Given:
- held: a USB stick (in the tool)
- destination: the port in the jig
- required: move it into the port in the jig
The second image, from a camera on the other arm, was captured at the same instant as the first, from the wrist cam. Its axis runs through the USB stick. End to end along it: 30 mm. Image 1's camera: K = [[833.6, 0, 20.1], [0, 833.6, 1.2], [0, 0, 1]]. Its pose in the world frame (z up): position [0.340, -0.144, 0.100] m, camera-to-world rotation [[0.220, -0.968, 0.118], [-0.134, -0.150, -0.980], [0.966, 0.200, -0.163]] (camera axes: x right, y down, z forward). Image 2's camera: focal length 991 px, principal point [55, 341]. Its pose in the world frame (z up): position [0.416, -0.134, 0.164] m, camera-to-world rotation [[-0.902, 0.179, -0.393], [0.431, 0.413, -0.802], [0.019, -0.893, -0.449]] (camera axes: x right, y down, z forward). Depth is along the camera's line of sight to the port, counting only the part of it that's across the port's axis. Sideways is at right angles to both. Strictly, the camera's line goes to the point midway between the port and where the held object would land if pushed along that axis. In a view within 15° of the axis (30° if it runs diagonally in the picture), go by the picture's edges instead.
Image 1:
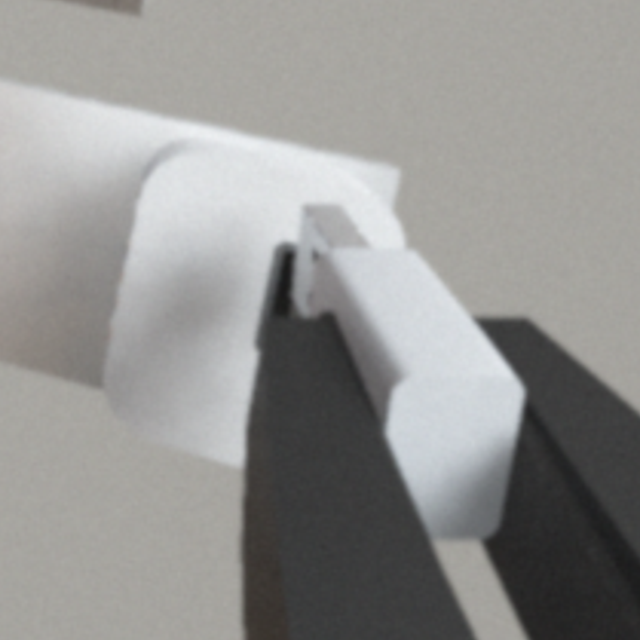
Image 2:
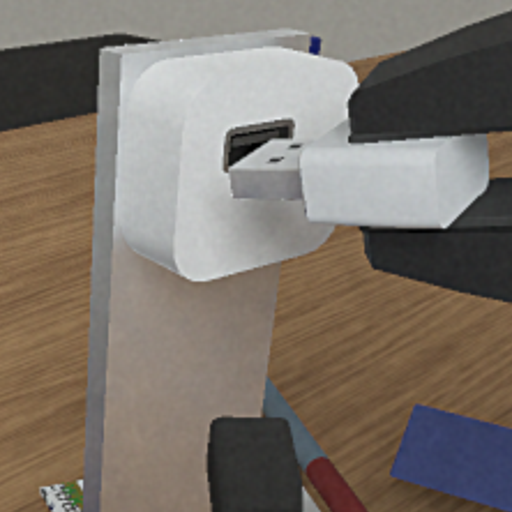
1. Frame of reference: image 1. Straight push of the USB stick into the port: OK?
No. Tilt the USB stick's back end 19 degrees to the near side, pivoting on its tip. Twist it 10 degrees clockwise, as seen from its back end. Move the USB stick 5.3 mm left and 6.8 mm to the far side. Then push it straight in.
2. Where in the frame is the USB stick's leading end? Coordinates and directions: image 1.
[316, 250]
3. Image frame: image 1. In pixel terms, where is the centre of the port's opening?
[292, 302]
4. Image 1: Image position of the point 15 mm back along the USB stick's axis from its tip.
[370, 337]
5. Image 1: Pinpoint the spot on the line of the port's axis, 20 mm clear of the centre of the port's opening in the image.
[325, 372]
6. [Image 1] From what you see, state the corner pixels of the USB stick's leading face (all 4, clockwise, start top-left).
[300, 202], [341, 202], [331, 297], [291, 297]
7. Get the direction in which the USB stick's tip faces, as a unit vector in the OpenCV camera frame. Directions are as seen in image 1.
[0.00, -0.26, 0.96]
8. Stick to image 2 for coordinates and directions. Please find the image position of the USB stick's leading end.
[251, 168]
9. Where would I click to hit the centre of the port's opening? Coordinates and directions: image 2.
[258, 145]
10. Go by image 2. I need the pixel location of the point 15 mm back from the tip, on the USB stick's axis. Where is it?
[350, 169]
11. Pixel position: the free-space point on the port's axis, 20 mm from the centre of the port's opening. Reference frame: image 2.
[361, 180]
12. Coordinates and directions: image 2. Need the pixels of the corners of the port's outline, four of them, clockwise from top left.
[230, 135], [289, 124], [286, 155], [227, 166]
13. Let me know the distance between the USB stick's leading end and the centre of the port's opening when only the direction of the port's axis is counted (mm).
7.6 mm
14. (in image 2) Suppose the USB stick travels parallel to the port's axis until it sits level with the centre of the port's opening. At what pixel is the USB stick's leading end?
[216, 155]
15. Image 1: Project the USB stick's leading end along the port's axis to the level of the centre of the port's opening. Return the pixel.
[304, 233]
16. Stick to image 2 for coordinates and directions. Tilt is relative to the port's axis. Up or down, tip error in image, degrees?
Down 16°
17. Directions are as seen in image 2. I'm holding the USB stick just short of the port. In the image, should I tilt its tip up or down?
Up
